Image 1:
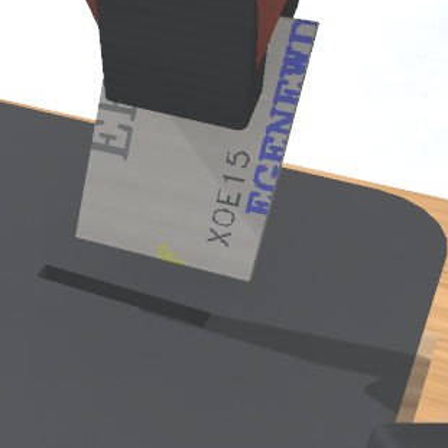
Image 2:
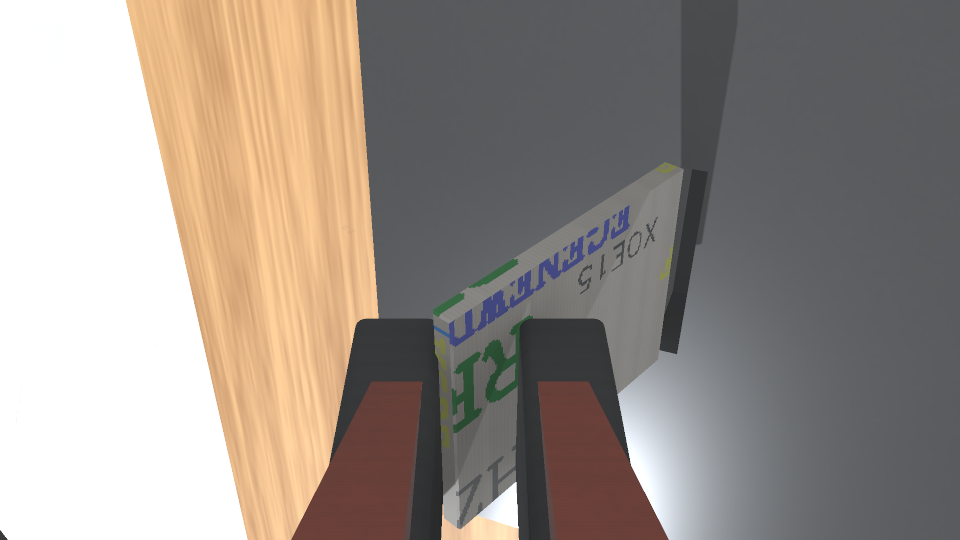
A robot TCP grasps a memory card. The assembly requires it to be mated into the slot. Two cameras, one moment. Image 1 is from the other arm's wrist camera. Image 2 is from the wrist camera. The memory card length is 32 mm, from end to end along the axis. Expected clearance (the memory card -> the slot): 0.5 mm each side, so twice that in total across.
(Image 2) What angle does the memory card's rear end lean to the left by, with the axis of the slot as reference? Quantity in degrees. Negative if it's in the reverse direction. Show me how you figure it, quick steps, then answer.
Leading end at (662, 266)
30 mm back along its center line: (462, 417)
If it were straight, that would be at (583, 466)
The difference has a component of 133.6 px to the left
At about 12.29 px/mm, that's 133.6 / 12.29 = 10.9 mm
Its rear end leans asin(10.9 / 30) = 21° that way, so its leading end points to the right
So: 21

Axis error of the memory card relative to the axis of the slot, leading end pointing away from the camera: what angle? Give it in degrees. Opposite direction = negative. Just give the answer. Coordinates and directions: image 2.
-5

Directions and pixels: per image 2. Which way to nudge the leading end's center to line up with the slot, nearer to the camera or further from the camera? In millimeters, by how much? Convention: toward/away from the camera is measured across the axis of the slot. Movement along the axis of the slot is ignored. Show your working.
Image 2: leading end at (662, 266), slot at (677, 266)
Image 1: leading end at (161, 257), slot at (121, 294)
Let g be the gap along the axis, d the offset away from image 2's camera, and s the offset to the right in image 2
s ≈ -1.5 mm
In image 2 it looks 0.5 mm out along the axis: 0.56 g + 0.83 d + 0.01 s = 0.5
In image 1 it looks 4.8 mm across the axis (right is positive): -0.88 d - 0.47 s = 4.8
Solving: g = 7.8 mm, d = -4.7 mm
So: 4.7 mm further

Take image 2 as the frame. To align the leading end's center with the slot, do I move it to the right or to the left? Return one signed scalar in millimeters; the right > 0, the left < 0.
1.5
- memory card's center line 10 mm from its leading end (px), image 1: (176, 185)
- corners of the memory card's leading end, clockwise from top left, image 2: (666, 161), (684, 168), (659, 358), (643, 350)
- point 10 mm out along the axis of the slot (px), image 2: (659, 316)
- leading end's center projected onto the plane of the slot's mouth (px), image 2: (676, 229)
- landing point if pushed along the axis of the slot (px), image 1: (155, 300)

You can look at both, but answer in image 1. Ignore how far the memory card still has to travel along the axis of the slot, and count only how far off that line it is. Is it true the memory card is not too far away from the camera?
Yes

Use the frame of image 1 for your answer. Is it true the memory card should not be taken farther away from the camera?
No
